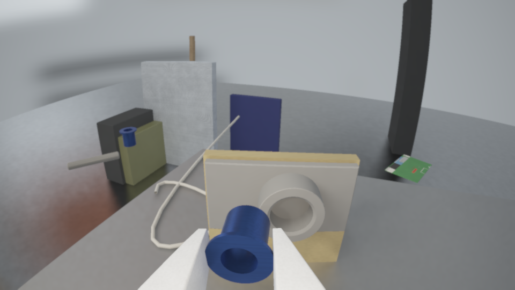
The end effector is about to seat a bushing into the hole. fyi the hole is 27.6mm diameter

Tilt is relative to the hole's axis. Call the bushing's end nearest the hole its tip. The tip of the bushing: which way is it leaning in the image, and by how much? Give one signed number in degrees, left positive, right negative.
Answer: -5°
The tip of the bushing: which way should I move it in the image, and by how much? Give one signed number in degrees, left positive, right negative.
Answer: 5°
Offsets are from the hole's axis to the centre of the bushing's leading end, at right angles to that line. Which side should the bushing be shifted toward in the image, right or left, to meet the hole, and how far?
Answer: Right, 24.4 mm
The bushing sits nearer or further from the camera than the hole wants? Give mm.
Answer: Nearer, 20.3 mm.
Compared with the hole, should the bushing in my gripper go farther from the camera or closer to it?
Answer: It should go farther from the camera.
